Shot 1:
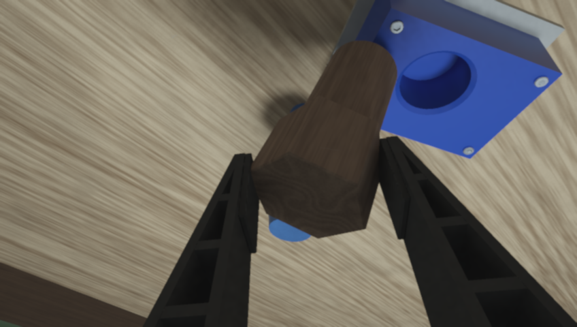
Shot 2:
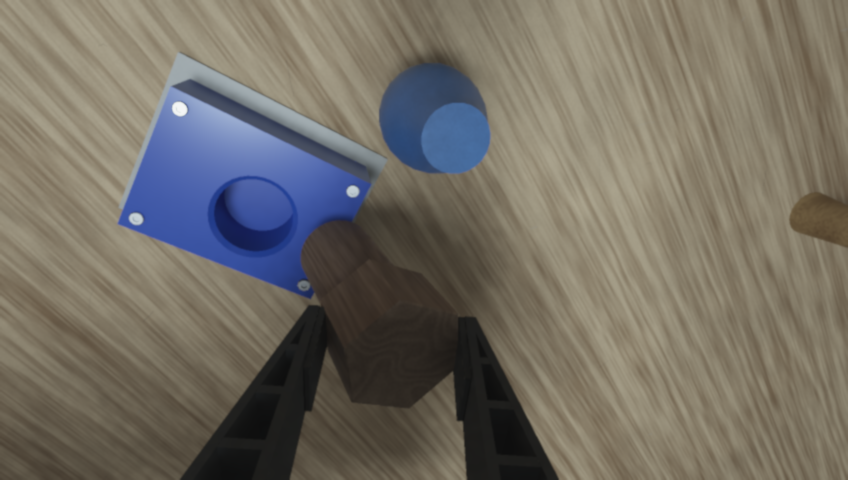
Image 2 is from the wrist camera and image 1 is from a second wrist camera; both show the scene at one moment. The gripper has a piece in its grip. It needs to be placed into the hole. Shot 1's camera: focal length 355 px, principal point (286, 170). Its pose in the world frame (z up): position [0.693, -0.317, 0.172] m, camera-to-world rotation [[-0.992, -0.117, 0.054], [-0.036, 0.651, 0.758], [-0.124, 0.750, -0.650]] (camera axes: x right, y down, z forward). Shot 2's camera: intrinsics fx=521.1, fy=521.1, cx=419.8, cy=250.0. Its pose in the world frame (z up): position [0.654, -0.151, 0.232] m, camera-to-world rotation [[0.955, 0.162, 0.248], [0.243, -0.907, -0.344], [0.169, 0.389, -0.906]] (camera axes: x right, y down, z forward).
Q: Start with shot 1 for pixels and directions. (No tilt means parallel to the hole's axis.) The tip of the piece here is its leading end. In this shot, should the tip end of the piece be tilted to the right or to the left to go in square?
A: It should be tilted to the left.

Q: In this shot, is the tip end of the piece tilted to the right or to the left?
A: It's tilted to the right.

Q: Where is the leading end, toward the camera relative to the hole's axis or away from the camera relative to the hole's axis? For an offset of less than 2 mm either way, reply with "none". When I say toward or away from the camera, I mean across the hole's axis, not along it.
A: toward

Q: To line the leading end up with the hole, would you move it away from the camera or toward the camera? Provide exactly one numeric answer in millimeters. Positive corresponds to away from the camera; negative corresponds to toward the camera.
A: 19
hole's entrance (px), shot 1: (435, 85)
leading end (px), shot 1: (362, 73)
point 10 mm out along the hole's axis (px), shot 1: (438, 99)
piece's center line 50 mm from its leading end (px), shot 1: (326, 152)
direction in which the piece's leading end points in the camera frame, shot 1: [0.37, -0.70, 0.61]
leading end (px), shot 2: (336, 254)
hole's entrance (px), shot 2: (253, 218)
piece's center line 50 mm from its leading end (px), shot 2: (379, 319)
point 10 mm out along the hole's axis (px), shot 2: (250, 226)
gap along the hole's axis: 7 mm
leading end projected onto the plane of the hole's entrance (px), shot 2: (336, 247)
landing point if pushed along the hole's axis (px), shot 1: (361, 64)

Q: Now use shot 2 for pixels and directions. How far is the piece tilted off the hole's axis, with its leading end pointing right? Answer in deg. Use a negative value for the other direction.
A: -14.5

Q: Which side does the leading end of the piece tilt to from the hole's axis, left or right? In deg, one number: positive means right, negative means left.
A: -14.5

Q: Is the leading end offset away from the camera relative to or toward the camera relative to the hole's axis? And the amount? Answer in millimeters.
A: away, 8 mm

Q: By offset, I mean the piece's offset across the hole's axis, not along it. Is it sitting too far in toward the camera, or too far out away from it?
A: Too far out away from it
